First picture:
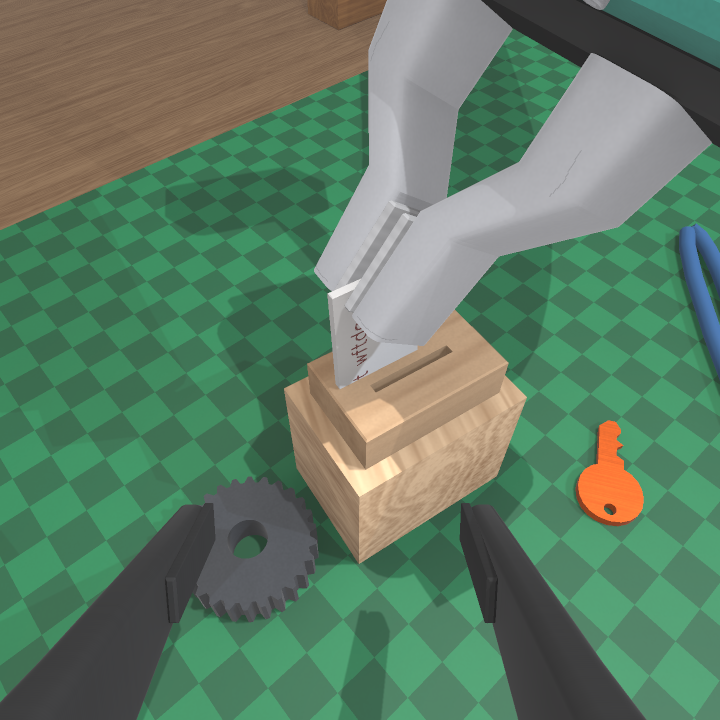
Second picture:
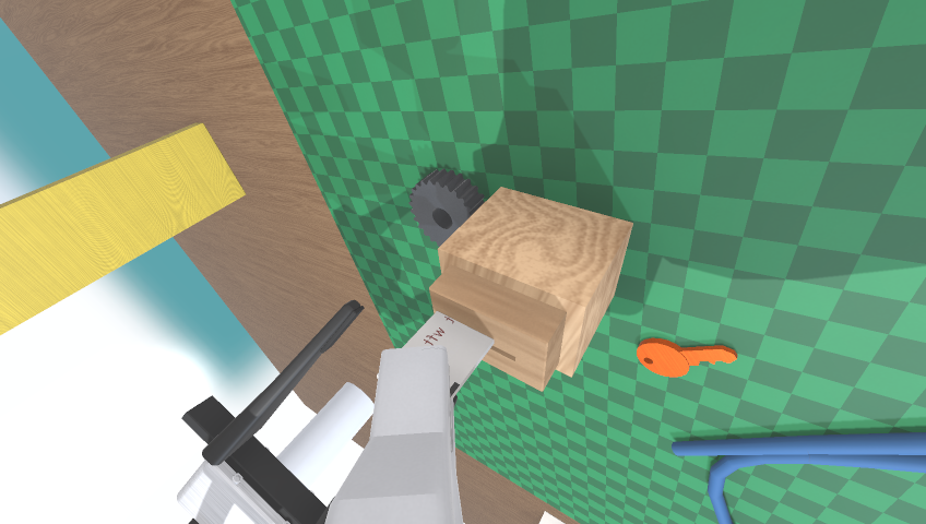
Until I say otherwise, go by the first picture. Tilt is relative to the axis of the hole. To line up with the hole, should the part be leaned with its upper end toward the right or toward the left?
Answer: Its upper end should be leaned toward the right.

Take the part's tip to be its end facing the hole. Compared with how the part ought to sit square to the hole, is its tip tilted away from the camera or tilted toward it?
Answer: Toward it

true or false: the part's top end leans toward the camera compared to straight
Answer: false

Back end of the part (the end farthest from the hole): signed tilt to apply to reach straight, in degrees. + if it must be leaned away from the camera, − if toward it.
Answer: -1.7°

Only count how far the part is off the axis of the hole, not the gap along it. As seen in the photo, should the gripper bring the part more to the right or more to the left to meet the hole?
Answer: It should bring it more to the right.

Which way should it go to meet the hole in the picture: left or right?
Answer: Right
